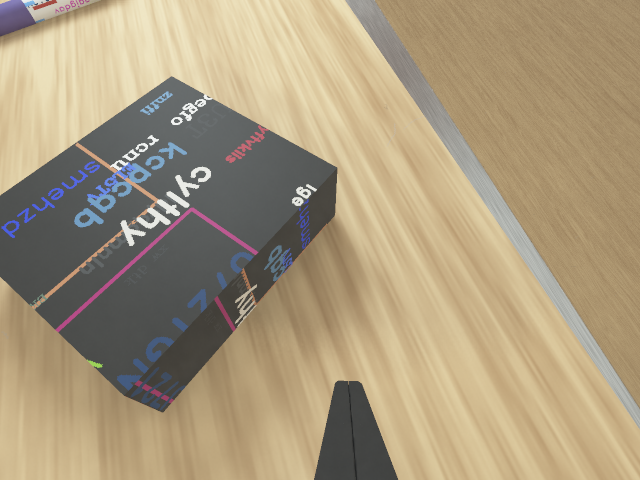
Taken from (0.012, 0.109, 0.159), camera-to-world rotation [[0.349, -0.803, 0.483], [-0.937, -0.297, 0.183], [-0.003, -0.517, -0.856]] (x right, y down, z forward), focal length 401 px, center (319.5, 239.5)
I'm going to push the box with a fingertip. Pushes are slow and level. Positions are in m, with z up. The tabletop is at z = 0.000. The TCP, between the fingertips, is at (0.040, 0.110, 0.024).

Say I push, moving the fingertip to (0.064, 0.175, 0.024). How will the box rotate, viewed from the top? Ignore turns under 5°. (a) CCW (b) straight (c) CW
b

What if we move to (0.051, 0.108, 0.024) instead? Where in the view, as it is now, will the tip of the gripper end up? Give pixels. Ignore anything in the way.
(363, 356)

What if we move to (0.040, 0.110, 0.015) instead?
(346, 390)

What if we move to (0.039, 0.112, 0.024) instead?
(342, 387)

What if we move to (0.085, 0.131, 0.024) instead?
(334, 252)

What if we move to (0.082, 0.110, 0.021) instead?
(382, 278)

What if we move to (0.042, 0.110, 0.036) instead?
(352, 369)

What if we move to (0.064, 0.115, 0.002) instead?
(351, 334)
